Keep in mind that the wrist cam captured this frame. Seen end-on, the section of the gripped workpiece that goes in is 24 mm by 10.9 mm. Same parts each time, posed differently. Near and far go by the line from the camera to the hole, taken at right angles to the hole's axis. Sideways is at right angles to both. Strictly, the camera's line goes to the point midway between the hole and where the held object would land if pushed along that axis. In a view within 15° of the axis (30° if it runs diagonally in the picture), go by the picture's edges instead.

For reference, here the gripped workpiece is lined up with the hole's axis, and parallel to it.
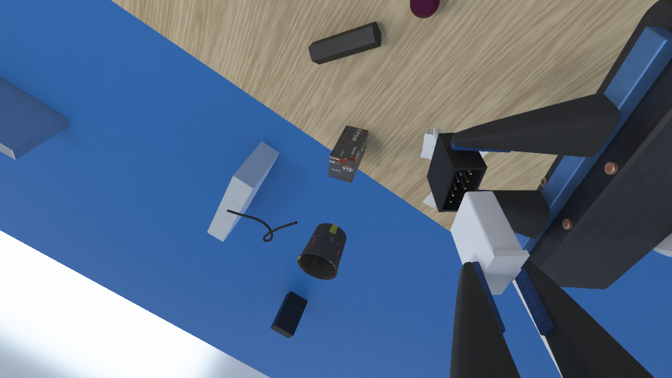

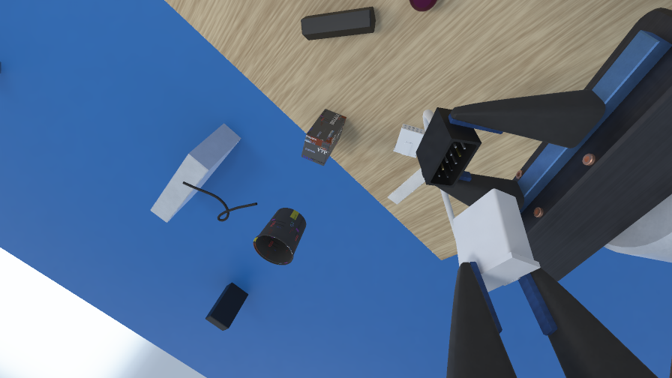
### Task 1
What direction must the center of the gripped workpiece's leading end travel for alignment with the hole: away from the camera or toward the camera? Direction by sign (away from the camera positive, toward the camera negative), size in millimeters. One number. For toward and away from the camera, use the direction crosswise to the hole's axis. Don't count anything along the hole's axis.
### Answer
-6.3
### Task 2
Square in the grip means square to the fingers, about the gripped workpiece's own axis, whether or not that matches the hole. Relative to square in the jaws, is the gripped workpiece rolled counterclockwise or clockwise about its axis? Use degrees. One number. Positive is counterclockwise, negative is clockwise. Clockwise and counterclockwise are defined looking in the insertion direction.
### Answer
-22.4
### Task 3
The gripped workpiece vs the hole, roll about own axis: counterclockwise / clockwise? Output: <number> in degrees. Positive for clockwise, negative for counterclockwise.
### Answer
11.8
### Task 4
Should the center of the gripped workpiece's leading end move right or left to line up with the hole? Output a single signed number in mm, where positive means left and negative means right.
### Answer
3.8
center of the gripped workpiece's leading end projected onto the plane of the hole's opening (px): x=464, y=170

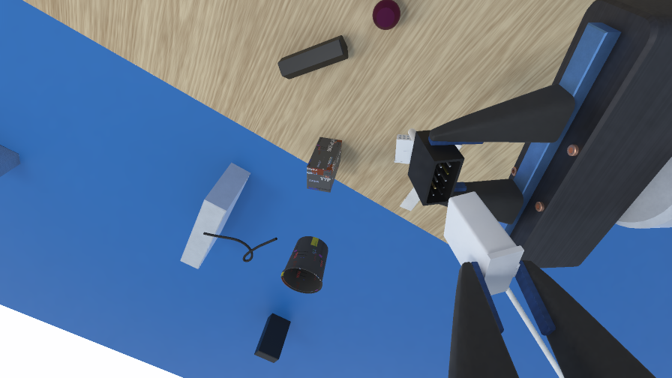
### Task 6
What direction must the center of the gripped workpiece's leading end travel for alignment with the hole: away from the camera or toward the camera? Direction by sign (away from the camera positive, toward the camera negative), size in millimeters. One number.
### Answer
2.4
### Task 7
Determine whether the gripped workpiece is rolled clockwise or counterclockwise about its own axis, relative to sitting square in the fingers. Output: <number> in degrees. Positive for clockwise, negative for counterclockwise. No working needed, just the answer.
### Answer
-8.3
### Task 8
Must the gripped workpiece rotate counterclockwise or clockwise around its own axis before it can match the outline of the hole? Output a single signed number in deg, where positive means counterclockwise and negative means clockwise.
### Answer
-8.1
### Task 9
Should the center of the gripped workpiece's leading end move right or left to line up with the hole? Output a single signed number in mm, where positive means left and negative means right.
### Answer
-1.0
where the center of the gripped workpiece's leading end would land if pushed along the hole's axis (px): x=438, y=181

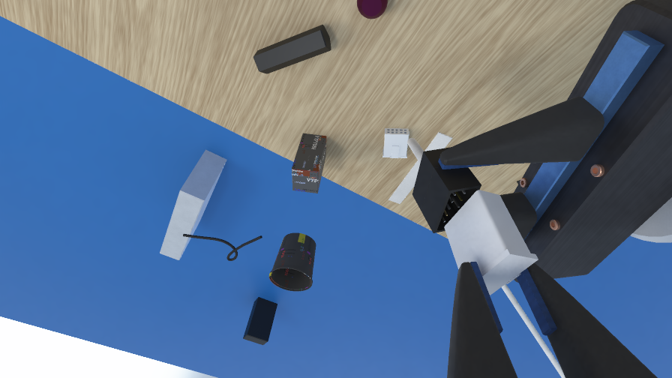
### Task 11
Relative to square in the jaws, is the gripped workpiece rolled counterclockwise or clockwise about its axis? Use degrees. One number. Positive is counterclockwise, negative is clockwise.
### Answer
-18.6
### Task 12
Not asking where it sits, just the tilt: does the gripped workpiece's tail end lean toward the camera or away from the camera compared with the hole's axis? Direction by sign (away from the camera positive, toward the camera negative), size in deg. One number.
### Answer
-7.5
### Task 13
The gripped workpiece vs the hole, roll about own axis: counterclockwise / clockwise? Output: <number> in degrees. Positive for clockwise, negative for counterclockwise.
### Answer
18.6
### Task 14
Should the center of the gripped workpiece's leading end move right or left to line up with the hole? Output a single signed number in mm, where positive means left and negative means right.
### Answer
4.6
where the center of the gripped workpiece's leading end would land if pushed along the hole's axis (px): x=467, y=207
